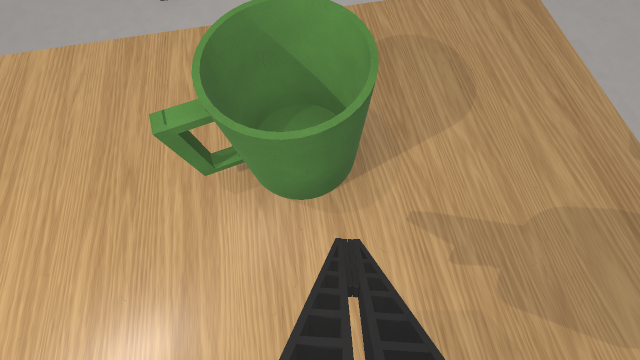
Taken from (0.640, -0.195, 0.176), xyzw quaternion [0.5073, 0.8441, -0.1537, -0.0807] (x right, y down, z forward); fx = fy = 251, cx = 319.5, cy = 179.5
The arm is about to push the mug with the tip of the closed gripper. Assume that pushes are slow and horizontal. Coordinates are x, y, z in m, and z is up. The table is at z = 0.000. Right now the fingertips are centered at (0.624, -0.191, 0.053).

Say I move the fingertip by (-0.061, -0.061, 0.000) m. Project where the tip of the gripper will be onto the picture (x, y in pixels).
(298, 100)

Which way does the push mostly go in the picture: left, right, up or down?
up

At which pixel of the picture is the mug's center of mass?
(288, 124)

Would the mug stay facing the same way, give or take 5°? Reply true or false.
false
